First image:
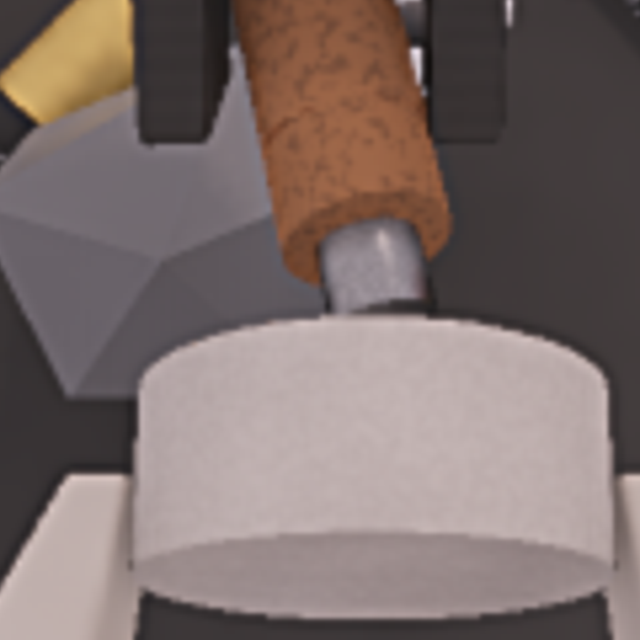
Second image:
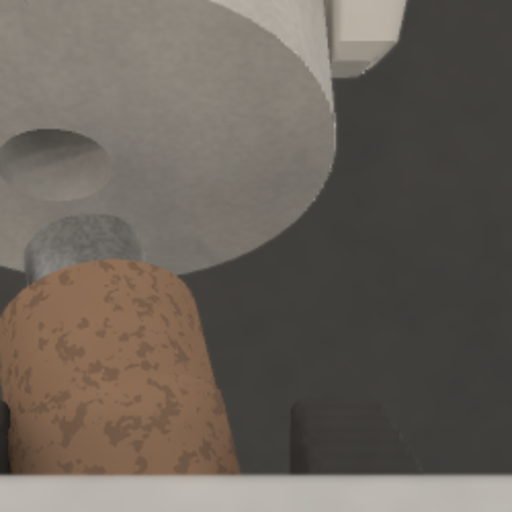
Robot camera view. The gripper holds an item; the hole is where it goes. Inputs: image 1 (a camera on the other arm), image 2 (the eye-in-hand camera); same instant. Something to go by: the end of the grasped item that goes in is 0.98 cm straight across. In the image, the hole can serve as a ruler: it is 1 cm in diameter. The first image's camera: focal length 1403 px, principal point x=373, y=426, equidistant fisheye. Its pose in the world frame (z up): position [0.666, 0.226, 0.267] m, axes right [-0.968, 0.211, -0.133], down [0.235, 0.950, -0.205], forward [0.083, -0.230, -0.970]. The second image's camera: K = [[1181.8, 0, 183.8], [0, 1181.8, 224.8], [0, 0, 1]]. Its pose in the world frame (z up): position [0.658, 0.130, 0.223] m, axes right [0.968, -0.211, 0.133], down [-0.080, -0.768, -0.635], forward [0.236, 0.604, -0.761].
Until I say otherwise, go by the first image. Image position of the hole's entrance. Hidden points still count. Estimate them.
x=416, y=405
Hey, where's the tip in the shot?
x=385, y=320
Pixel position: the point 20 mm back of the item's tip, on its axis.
x=341, y=130
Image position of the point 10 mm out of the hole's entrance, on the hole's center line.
x=415, y=299
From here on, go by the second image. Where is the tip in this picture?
x=81, y=247
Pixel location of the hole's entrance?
x=54, y=166
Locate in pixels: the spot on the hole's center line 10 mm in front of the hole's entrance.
x=46, y=263
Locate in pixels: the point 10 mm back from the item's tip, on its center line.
x=101, y=353
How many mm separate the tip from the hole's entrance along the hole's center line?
8.1 mm
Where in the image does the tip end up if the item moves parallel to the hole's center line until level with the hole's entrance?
x=86, y=168
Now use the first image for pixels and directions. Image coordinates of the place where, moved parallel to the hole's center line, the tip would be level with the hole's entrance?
x=385, y=407
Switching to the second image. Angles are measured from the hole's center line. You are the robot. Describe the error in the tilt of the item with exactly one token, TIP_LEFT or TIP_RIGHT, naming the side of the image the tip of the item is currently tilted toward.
TIP_LEFT
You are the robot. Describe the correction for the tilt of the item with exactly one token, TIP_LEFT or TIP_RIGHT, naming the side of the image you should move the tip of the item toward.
TIP_RIGHT
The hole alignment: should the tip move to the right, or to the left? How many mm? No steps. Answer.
left, 2.7 mm
